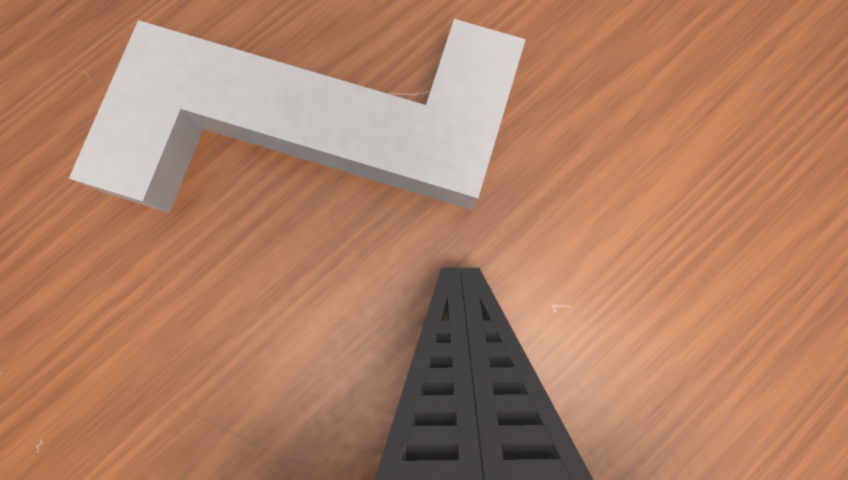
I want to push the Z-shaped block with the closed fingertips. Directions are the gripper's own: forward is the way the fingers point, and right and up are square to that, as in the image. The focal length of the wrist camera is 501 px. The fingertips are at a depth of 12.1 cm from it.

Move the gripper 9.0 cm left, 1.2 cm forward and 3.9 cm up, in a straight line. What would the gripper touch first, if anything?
Nothing
